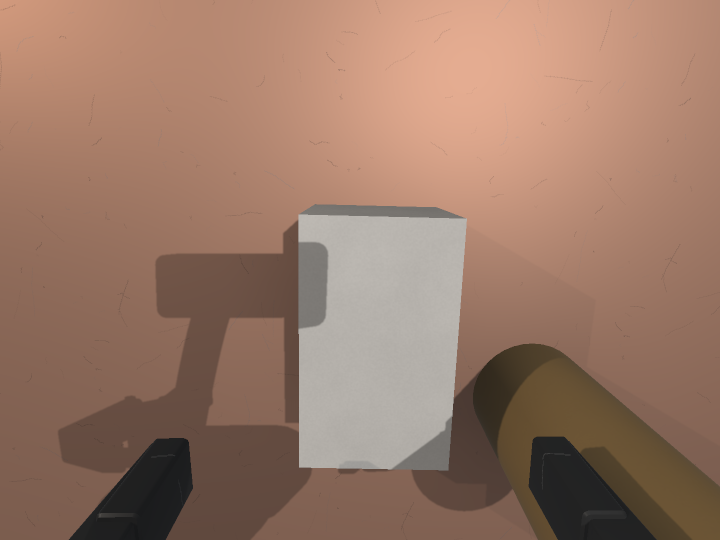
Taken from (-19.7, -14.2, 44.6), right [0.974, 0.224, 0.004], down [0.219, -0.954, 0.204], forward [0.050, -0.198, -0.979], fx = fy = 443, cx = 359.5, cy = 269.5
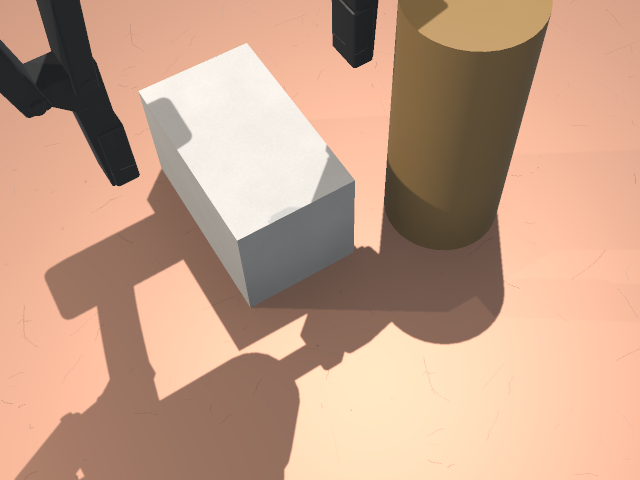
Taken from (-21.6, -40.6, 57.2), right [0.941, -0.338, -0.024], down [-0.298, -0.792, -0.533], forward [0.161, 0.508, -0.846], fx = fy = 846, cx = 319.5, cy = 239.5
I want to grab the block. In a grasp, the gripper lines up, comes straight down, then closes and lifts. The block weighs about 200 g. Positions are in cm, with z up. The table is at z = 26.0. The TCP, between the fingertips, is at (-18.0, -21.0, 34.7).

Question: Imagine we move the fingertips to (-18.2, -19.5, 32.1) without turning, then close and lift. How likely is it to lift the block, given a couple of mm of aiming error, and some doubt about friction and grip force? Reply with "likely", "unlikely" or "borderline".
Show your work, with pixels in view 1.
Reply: Open fingertips: (226, 366) and (507, 365)
Their height above the table: 6.1 cm
Way in: clear.
Between the pads: nothing. They close 0.8 cm short of it.
Answer: unlikely
